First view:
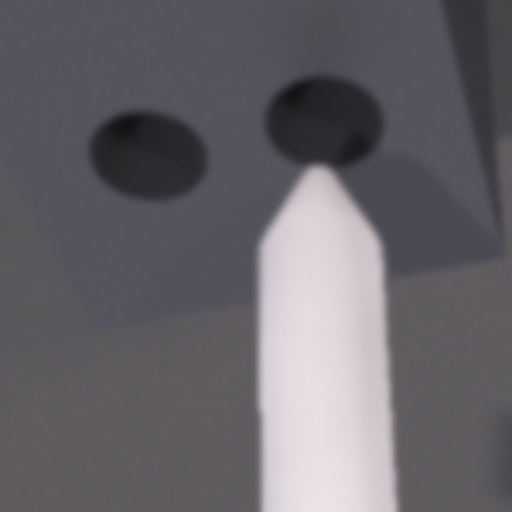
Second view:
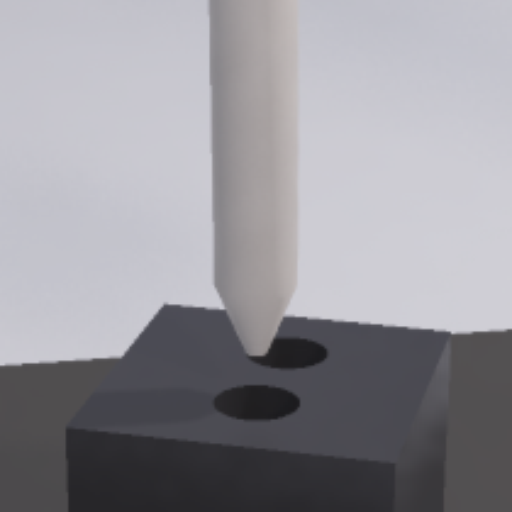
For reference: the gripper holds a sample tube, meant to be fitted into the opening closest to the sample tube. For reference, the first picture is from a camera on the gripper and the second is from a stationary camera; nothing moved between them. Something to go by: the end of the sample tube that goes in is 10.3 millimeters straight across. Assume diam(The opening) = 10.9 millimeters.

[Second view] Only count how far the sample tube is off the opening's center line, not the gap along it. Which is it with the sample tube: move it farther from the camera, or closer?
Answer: Move it closer to the camera, 1 mm.

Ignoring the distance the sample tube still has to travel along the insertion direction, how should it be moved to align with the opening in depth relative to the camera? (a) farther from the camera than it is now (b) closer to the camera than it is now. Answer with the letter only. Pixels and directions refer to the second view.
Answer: b
